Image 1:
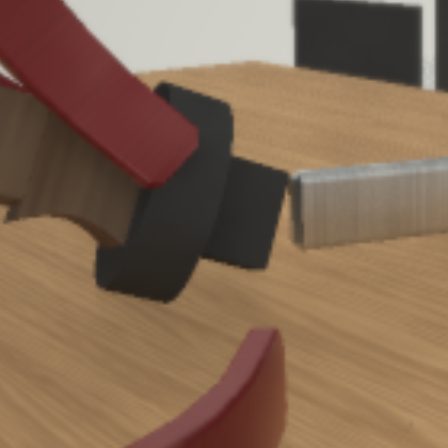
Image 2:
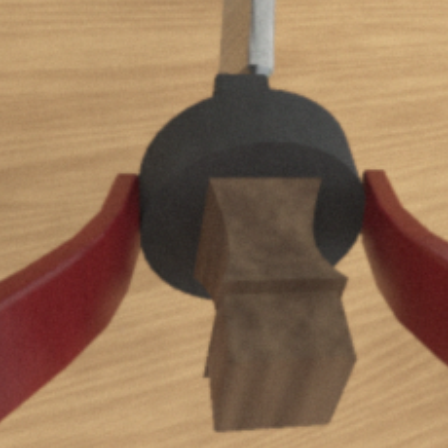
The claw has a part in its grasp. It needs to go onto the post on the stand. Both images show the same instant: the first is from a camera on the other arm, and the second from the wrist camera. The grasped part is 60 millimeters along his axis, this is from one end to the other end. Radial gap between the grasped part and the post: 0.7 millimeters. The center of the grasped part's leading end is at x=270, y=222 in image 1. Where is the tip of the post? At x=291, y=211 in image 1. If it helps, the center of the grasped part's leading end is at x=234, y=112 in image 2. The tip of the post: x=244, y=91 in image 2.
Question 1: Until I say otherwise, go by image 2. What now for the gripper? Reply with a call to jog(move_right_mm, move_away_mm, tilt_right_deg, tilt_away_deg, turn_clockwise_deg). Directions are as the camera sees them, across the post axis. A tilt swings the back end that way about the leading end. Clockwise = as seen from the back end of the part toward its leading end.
jog(1.8, -1.4, -9, 20, 18)
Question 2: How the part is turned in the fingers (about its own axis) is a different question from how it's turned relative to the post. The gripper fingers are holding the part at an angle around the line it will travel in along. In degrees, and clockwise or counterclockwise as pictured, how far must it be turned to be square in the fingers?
9 degrees, counterclockwise
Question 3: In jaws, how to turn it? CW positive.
-9°
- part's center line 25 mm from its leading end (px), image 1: x=156, y=190
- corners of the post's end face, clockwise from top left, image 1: x=288, y=178, x=292, y=181, x=294, y=245, x=290, y=241
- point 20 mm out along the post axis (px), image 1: x=197, y=222
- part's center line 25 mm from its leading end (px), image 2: x=250, y=206
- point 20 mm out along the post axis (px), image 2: x=240, y=181
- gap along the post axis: 4.4 mm
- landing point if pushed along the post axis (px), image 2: x=235, y=94
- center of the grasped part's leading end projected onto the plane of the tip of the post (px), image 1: x=290, y=219
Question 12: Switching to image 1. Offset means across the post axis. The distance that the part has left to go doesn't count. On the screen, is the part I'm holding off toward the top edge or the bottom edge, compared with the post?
bottom
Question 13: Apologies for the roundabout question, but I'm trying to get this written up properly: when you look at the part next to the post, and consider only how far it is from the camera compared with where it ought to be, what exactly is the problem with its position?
It's too far from the camera
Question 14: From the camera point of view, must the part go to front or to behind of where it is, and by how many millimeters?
To front, 1.5 mm
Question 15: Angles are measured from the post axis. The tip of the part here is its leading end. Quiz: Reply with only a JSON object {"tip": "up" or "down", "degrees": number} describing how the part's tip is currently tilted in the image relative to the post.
{"tip": "down", "degrees": 21}
